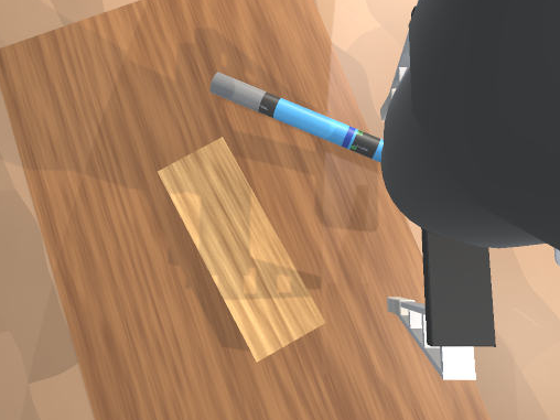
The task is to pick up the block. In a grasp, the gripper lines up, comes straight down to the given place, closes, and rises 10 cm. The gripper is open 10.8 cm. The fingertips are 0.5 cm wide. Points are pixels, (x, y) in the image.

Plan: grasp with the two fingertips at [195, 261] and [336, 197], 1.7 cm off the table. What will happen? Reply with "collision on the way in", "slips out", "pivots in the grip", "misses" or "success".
success
